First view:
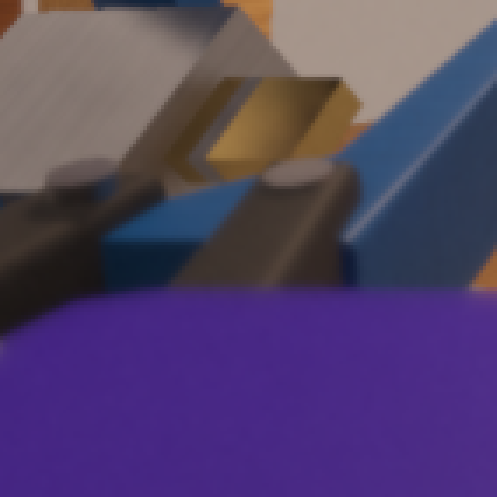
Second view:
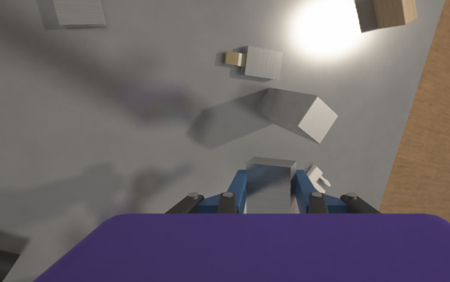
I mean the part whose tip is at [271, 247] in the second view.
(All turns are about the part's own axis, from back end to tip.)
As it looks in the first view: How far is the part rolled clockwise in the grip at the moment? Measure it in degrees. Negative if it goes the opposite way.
-19.4
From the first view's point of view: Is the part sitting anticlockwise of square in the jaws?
Yes
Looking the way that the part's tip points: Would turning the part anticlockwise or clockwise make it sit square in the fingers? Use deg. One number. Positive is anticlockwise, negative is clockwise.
19.4
